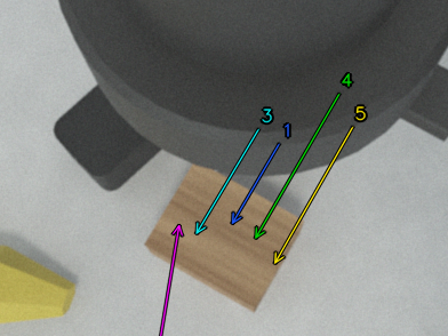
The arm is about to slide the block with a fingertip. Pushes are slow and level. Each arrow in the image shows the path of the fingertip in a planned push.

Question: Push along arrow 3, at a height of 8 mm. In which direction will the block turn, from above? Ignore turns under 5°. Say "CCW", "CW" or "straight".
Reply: CCW
